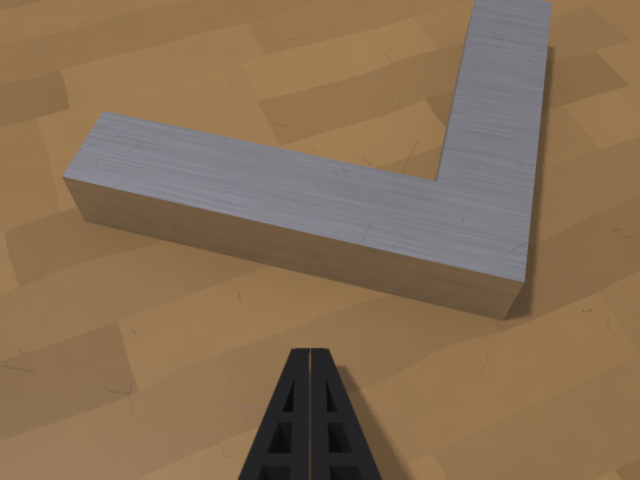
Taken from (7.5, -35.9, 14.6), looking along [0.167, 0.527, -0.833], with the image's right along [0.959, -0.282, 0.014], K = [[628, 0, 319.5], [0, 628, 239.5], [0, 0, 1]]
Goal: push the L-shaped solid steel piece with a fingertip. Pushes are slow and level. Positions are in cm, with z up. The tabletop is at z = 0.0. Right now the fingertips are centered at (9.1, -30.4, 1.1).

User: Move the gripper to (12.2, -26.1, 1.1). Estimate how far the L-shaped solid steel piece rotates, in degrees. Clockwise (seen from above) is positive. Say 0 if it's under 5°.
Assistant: 0

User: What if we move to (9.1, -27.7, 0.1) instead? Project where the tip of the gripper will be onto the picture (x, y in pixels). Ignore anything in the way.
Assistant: (282, 280)

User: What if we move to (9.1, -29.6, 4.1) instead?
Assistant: (298, 259)
